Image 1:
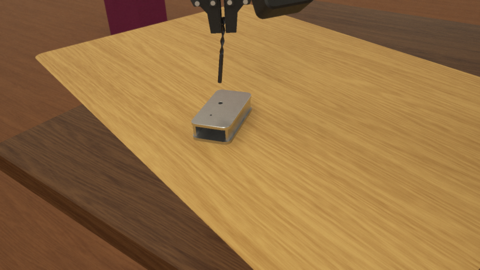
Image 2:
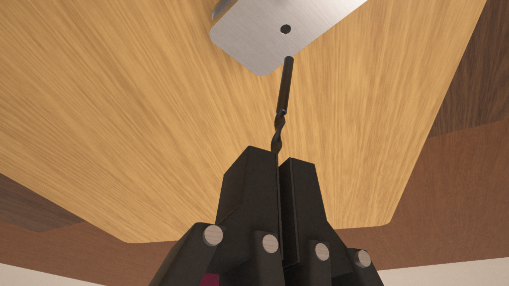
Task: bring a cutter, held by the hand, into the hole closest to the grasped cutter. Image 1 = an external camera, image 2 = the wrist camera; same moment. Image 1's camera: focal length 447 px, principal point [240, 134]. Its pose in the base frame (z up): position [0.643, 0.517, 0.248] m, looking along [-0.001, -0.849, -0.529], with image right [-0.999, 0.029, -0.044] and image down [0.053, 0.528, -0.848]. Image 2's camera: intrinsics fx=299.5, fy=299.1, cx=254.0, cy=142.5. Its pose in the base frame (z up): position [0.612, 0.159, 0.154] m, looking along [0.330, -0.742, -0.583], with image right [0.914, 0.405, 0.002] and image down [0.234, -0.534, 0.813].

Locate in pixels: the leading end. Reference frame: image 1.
[219, 82]
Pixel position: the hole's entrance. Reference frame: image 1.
[220, 102]
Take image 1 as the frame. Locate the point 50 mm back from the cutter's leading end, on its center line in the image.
[222, 35]
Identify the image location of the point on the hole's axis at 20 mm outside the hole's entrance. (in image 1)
[219, 86]
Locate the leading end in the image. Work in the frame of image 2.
[289, 59]
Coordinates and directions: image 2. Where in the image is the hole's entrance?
[285, 29]
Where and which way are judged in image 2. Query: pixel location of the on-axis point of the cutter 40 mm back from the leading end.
[278, 132]
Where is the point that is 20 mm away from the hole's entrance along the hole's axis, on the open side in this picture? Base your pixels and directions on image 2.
[288, 55]
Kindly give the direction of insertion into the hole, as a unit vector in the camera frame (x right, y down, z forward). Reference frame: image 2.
[0.00, -0.81, 0.58]
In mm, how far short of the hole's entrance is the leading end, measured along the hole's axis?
25 mm
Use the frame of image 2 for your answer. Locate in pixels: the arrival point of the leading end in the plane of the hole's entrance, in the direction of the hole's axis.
[285, 26]
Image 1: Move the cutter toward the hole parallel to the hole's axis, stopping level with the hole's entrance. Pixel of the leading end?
[221, 103]
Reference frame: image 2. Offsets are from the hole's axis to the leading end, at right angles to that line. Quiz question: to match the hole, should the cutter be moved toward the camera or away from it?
Away from it
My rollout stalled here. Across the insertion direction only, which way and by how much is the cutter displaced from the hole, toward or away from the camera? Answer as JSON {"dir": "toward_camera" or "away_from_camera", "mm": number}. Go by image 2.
{"dir": "toward_camera", "mm": 2}
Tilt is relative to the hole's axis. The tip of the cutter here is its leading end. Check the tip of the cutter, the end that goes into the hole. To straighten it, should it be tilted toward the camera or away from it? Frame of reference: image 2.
Away from it
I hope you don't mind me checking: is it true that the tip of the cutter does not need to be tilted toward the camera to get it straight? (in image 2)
Yes
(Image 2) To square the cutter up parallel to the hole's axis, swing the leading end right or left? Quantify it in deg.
Left, 9.9°
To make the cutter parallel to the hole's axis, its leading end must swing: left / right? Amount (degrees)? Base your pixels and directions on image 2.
Left, 9.9°
